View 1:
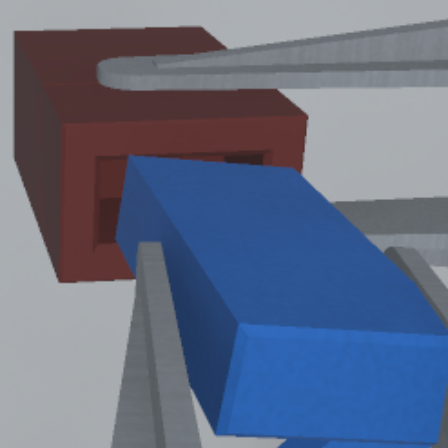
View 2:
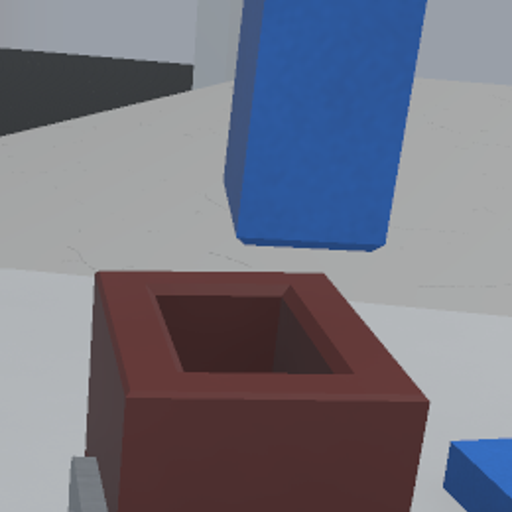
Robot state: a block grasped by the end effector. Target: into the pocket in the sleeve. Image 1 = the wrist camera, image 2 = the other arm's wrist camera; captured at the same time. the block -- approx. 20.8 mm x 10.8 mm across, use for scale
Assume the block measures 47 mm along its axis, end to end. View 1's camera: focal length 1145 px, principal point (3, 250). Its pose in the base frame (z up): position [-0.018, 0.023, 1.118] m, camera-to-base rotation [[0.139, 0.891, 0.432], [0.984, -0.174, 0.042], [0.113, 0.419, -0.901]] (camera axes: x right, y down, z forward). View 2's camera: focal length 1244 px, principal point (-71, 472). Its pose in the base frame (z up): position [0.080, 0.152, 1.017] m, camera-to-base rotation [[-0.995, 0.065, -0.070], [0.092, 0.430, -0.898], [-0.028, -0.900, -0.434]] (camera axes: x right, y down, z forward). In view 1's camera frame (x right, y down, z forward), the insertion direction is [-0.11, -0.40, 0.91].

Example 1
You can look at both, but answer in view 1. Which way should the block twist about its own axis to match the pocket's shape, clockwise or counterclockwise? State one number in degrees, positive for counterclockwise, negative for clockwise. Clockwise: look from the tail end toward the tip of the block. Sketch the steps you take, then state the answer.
Across its tip, its midline runs from (126, 195) to (277, 206)
Matched to the pocket, that would run from (125, 204) to (278, 198)
So it's rolled about 7° clockwise
So: 7

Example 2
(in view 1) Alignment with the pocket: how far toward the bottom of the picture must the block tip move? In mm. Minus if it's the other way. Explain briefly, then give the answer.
Tip at (202, 201), pocket at (182, 202)
Gap along the axis ≈ 9.2 mm
Pushed straight in, it lands at (183, 176)
Its miss has a component of 25.9 px toward the top of the picture
Scale that way ≈ 7.15 px/mm
Offset = 25.9 / 7.15 = 3.6 mm
So: 3.6

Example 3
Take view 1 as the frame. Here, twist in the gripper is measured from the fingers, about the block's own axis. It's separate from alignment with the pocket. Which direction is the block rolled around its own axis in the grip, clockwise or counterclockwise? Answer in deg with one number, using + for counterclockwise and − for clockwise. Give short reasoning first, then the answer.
Across its tip, its midline runs from (126, 195) to (277, 206)
Square in the fingers, that would run from (125, 204) to (278, 198)
So it's rolled about 6° clockwise
So: -6

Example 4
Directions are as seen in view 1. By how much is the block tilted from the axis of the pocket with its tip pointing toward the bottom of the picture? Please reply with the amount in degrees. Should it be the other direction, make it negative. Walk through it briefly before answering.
Tip at (202, 201)
30 mm back along its center line: (280, 304)
If it were straight, that would be at (282, 309)
The difference has a component of 4.9 px toward the top of the picture
At about 9.05 px/mm, that's 4.9 / 9.05 = 0.5 mm
Its tail end leans asin(0.5 / 30) = 1° that way, so its tip points toward the bottom of the picture
So: 1
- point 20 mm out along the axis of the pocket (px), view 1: (225, 264)
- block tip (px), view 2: (294, 218)
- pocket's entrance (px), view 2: (239, 324)
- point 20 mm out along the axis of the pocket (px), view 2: (265, 82)
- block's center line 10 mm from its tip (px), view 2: (312, 93)
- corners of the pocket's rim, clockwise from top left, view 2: (155, 285), (282, 287), (340, 370), (187, 368)
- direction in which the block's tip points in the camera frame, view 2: [-0.01, 0.91, 0.42]
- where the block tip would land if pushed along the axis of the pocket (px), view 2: (281, 324)

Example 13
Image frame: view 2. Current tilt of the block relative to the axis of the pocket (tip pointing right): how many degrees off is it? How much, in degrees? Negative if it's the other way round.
-1
